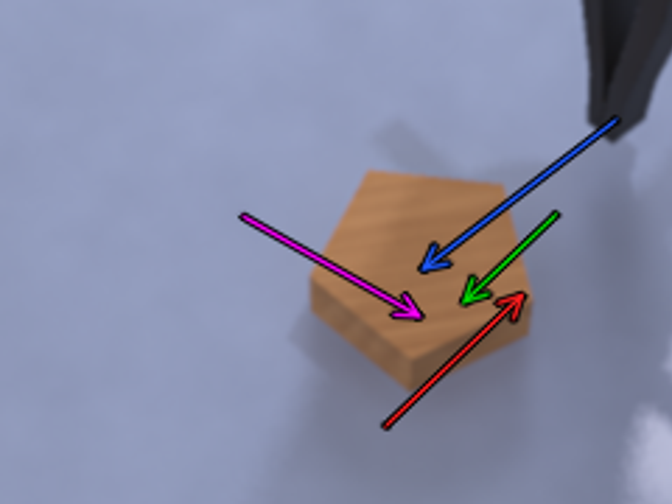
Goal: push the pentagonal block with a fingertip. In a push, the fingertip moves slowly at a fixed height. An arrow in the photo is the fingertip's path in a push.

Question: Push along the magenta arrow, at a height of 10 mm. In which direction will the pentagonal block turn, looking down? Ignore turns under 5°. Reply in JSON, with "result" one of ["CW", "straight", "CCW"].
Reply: {"result": "CCW"}
